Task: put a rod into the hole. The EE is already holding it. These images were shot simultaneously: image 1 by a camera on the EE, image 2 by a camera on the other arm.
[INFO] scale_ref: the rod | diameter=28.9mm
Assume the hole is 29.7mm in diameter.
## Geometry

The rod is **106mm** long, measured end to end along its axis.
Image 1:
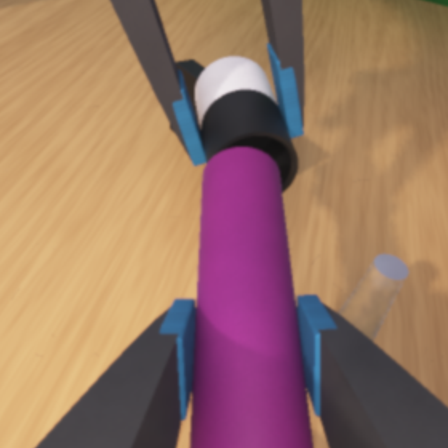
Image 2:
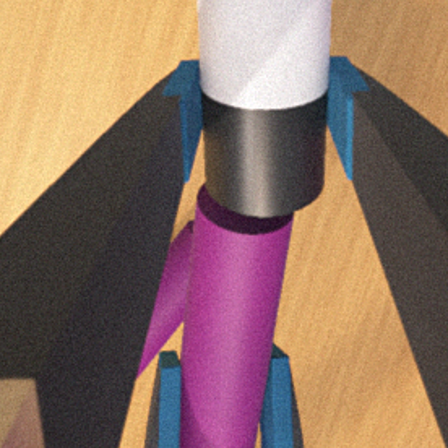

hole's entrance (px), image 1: [254, 171]
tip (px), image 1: [241, 179]
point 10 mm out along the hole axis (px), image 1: [258, 188]
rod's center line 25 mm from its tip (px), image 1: [243, 227]
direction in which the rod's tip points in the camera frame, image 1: [-0.02, -0.76, 0.65]
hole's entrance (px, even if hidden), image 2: [264, 176]
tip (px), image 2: [246, 200]
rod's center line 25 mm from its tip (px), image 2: [236, 270]
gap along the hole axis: 0.0060 m
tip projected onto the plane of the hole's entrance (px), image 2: [245, 182]
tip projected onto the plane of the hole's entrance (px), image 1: [238, 169]
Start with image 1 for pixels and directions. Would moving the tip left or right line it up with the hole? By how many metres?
0.0055 m right
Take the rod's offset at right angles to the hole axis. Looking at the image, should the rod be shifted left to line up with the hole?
No
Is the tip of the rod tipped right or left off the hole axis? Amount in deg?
8 deg right
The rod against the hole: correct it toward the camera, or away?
away
